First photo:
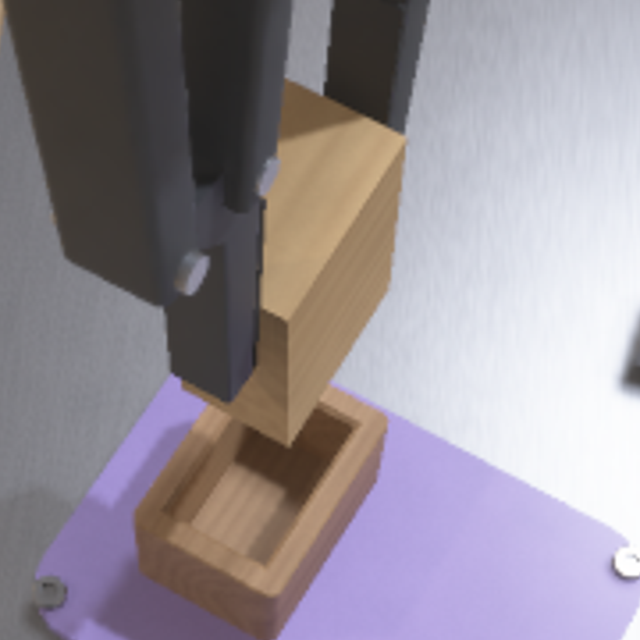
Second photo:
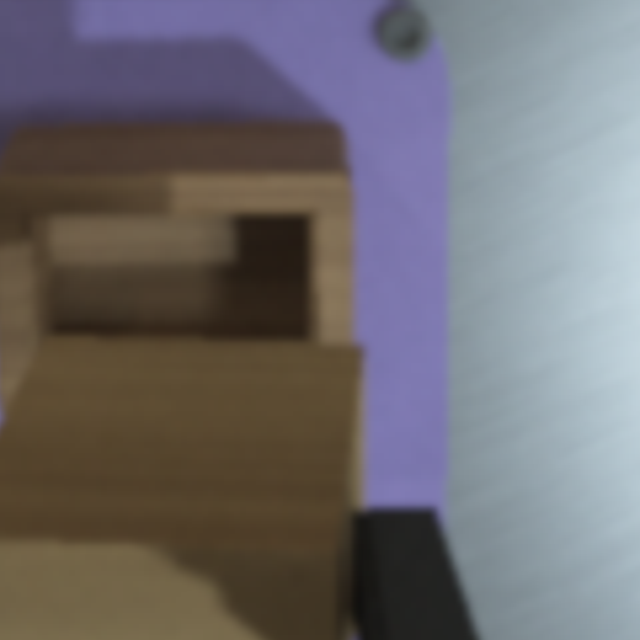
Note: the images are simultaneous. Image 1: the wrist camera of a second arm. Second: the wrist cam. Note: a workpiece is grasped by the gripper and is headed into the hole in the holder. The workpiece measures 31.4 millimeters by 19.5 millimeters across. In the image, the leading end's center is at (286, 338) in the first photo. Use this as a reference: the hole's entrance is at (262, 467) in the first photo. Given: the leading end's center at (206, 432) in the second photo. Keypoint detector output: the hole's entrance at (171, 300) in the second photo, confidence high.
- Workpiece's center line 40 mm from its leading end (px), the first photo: (285, 205)
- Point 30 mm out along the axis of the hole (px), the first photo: (265, 383)
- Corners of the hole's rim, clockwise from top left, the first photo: (259, 374), (355, 424), (264, 564), (167, 510)
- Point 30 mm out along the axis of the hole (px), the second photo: (156, 402)
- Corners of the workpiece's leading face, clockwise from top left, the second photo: (45, 336), (366, 344), (366, 527), (54, 516)
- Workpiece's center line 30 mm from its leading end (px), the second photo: (161, 579)
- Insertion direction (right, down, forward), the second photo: [0.01, -0.28, 0.96]
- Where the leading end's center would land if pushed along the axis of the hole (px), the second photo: (218, 303)
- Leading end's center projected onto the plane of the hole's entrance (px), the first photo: (279, 445)

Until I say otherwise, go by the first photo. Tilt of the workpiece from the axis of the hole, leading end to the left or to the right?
Right

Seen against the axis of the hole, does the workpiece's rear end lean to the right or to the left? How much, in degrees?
Left, 2°

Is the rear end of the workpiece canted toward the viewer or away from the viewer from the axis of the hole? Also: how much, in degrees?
Toward, 5°

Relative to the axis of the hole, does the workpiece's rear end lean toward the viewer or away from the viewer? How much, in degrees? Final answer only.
Toward, 5°

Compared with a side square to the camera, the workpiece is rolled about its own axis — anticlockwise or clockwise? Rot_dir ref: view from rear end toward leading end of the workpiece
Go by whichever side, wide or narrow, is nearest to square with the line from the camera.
Clockwise

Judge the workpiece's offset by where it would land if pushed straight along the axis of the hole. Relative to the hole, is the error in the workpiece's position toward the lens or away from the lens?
Away from the lens

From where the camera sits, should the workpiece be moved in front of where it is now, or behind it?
in front

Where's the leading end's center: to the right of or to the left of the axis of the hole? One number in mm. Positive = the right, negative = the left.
2.9

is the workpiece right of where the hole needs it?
yes
